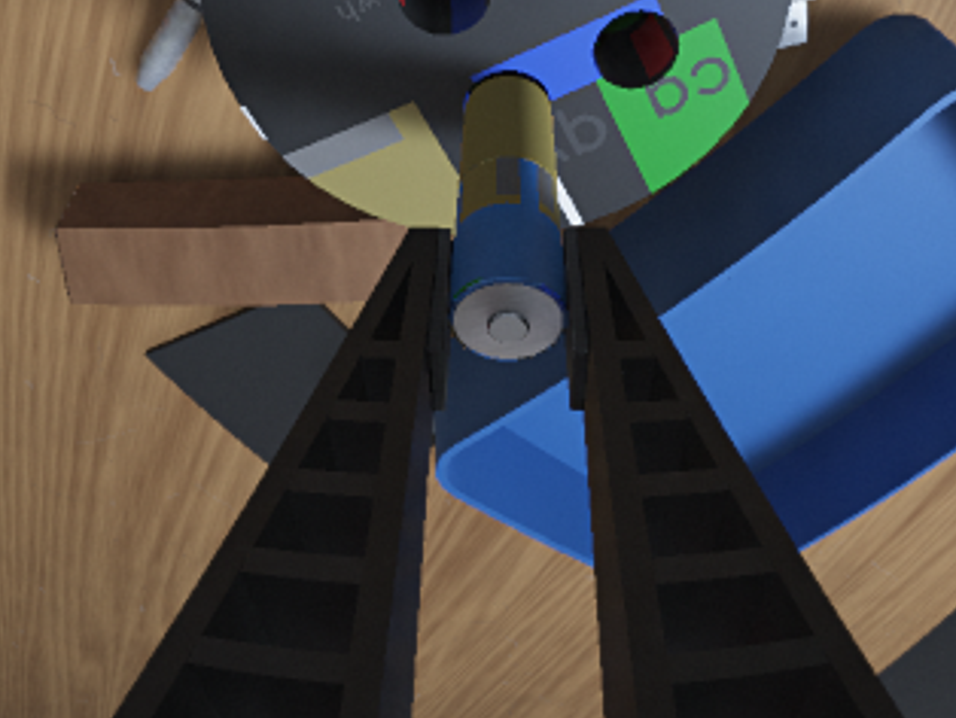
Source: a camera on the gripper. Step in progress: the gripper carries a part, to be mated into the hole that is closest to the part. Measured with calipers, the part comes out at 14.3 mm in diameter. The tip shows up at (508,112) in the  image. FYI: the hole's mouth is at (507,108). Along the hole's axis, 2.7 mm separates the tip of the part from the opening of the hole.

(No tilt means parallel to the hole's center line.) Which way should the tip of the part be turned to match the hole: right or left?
Left

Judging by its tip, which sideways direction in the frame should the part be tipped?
Left
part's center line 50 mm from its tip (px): (508,322)
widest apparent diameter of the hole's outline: 88 px
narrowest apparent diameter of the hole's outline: 75 px
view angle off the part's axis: 31 degrees
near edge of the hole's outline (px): (501,70)
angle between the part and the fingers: 0 degrees
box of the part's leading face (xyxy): [464, 75, 551, 148]
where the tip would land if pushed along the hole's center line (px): (506,104)
